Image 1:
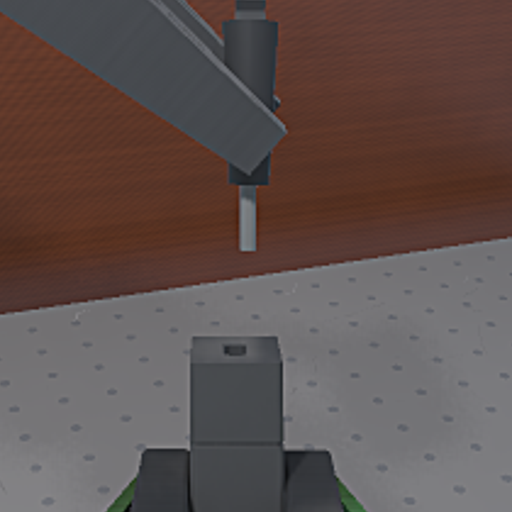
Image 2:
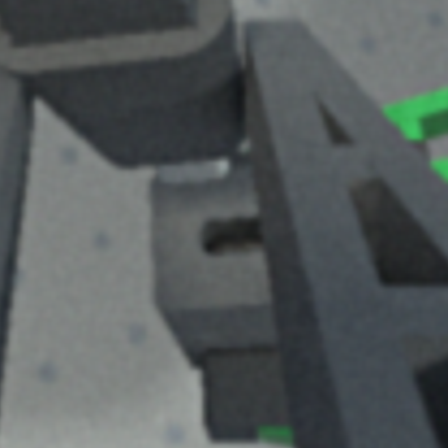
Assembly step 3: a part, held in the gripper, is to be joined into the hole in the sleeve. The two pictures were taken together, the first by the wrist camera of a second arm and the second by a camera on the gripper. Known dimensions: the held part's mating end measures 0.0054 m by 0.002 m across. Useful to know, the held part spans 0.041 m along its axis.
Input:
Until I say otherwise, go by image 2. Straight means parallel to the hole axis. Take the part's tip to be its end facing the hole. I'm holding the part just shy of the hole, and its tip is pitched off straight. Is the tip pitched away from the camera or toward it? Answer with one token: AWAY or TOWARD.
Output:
TOWARD
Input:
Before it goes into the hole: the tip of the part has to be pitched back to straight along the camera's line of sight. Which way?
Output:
Away from the lens
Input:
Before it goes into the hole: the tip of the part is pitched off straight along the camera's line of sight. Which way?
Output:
Toward the lens
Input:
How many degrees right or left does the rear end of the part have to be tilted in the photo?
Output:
4° right.
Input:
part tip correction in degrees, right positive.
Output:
-4
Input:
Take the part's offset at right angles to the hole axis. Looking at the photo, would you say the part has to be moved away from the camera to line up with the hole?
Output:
No
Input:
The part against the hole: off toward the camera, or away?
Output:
away
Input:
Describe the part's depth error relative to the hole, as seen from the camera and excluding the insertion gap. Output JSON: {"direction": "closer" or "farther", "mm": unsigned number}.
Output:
{"direction": "farther", "mm": 2.2}
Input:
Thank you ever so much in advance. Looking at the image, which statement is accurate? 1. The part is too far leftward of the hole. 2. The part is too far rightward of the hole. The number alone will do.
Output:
1
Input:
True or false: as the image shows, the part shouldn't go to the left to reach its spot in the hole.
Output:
True
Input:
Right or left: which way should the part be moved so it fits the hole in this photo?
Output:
right
